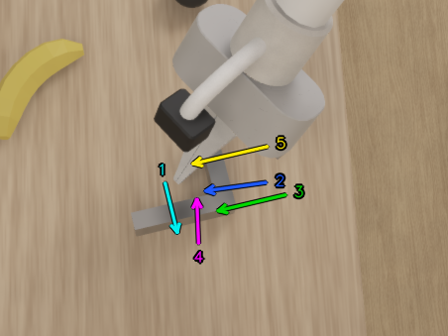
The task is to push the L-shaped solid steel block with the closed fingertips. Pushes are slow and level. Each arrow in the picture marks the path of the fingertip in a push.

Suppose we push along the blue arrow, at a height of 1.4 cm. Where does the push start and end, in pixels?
From (265, 182) to (205, 190)

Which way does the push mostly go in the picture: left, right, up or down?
left

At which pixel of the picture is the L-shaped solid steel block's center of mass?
(195, 192)

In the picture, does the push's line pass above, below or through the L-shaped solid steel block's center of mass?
Through it

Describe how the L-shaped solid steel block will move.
It slides along with almost no turn.
